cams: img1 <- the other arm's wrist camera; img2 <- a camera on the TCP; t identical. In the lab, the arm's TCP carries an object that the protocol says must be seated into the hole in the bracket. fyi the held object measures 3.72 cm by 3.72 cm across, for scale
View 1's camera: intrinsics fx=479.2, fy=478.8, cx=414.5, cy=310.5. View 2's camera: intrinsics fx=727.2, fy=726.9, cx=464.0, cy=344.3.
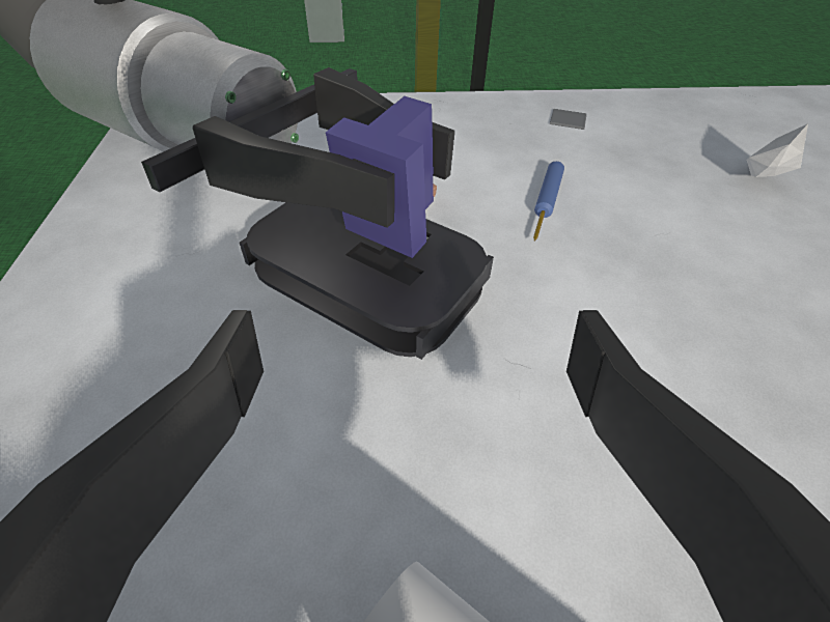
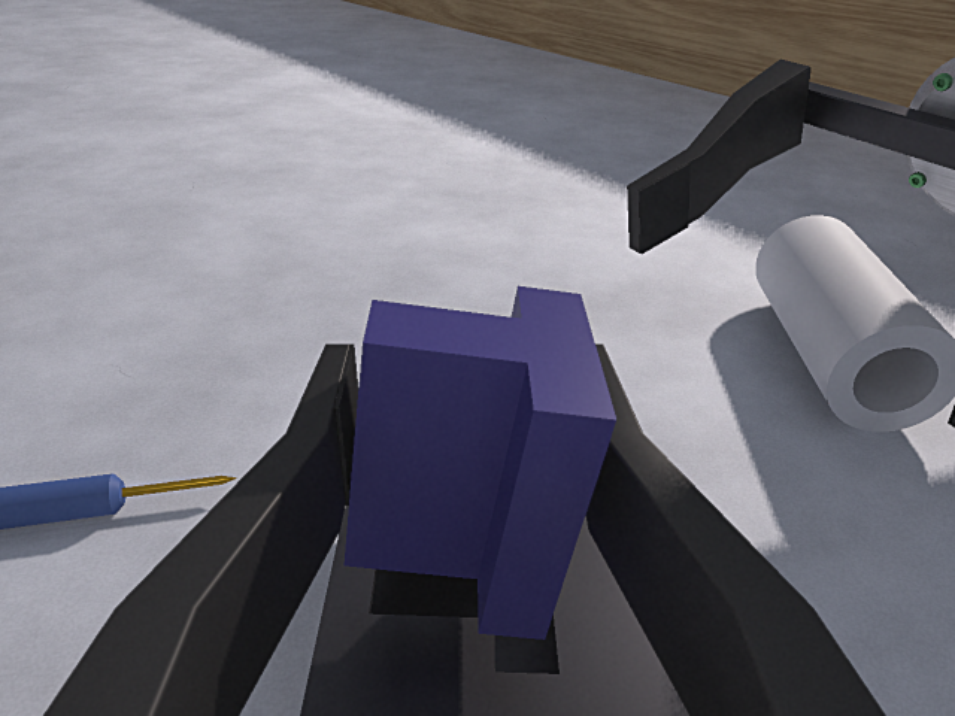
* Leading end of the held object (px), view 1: (400, 219)
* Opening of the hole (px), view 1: (399, 248)
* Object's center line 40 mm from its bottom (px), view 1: (394, 144)
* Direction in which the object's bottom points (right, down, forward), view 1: [0.04, 0.61, 0.79]
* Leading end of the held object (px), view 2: (443, 548)
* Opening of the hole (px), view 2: (461, 589)
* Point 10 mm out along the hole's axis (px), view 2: (463, 556)
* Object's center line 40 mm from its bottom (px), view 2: (474, 384)
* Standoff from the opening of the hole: 14.4 mm
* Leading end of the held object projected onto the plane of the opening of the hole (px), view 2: (442, 596)
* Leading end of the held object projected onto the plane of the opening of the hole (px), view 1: (400, 242)

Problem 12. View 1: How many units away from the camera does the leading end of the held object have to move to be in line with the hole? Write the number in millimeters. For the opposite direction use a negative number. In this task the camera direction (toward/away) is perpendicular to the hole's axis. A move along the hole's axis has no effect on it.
-4.5

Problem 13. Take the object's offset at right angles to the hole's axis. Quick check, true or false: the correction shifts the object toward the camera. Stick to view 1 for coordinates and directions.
True

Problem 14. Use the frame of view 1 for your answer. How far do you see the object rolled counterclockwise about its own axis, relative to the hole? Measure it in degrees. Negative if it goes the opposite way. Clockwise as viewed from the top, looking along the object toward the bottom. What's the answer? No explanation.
1

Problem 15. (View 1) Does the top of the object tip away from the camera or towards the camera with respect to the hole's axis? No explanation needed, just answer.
Towards

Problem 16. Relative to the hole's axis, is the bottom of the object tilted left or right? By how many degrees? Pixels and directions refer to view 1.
Right, 4 degrees

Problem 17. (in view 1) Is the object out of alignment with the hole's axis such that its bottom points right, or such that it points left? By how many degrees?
Right, 4 degrees
